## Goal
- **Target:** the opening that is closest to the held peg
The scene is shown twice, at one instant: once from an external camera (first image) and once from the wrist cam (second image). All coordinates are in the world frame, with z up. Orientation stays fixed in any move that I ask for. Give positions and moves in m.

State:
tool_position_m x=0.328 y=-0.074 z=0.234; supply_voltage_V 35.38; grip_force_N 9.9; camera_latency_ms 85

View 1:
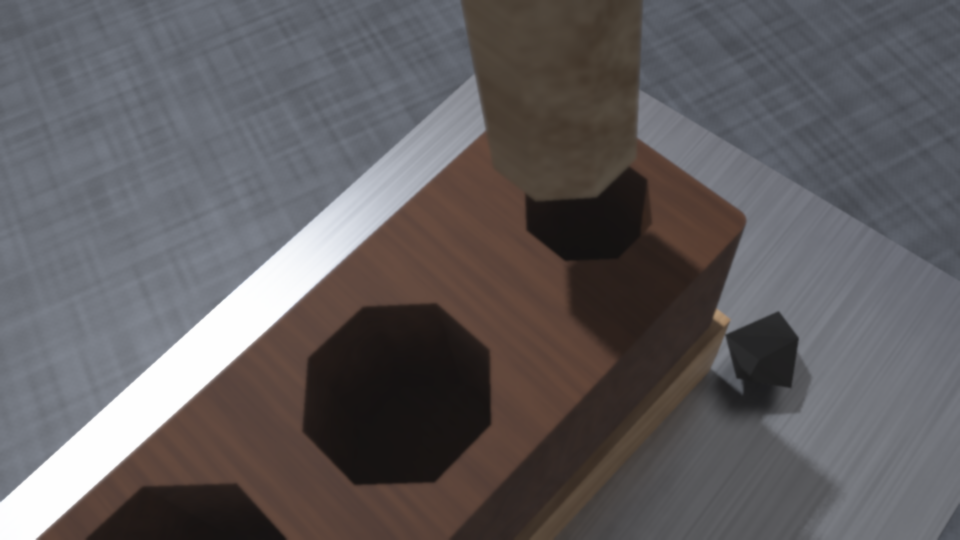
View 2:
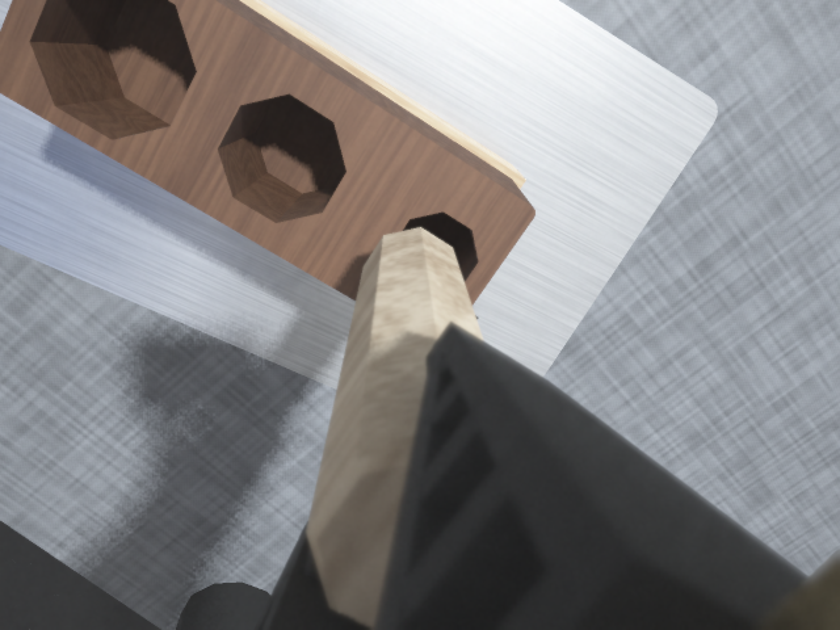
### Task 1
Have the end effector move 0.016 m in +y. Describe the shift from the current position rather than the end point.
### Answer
x=0.000 y=0.016 z=0.000
